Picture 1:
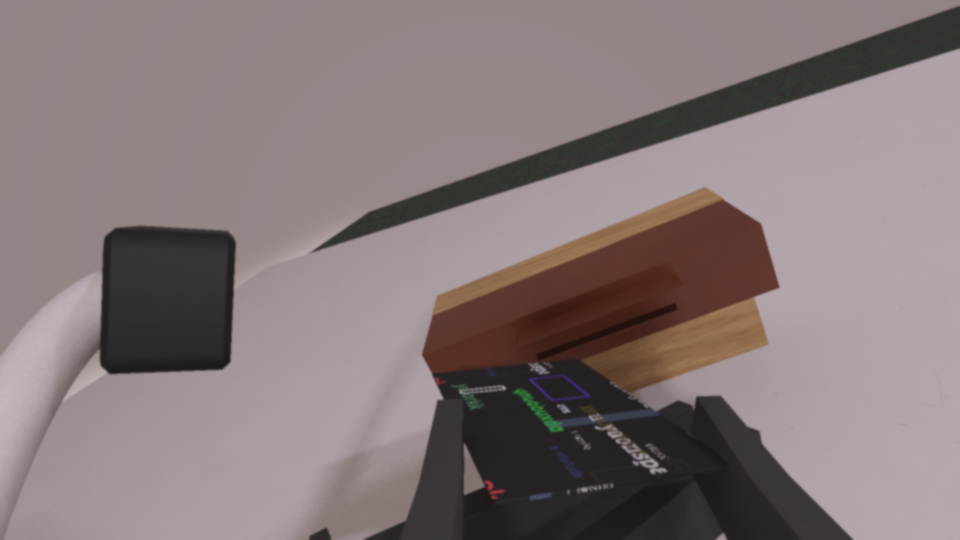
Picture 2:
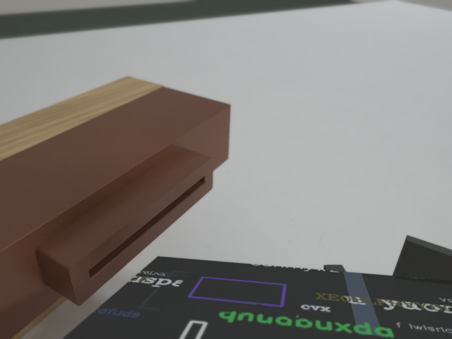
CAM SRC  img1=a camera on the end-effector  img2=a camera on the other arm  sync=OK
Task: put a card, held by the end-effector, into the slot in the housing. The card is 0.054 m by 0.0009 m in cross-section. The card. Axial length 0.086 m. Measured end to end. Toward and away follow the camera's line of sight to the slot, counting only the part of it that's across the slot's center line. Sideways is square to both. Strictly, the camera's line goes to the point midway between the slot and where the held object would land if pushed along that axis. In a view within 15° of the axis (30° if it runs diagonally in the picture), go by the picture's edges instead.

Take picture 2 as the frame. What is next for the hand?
Tilt the card's back end 20° toward the bottom of the picture and 7° nearer to the camera, pivoting on its tip. Roll it 24° anticlockwise, as seen from its back end. Move the card 22.7 mm toward the top of the picture and 30.3 mm further from the camera. Then slide it straight in.
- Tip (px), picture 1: (507, 366)
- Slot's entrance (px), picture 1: (605, 333)
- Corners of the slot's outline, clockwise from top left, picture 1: (535, 355), (675, 303), (677, 310), (538, 361)
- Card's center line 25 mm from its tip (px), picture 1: (528, 389)
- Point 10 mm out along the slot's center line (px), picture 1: (609, 345)
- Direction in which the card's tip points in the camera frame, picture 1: [-0.23, -0.10, 0.97]
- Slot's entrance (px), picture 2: (156, 219)
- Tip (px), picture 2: (111, 296)
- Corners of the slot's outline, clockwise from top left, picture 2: (89, 271), (204, 176), (204, 183), (91, 278)
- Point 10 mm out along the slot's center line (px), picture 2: (181, 231)
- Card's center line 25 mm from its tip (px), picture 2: (221, 308)
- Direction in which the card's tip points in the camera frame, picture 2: [-0.98, -0.03, 0.20]
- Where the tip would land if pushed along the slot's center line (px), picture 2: (57, 264)
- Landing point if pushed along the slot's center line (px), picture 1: (506, 342)
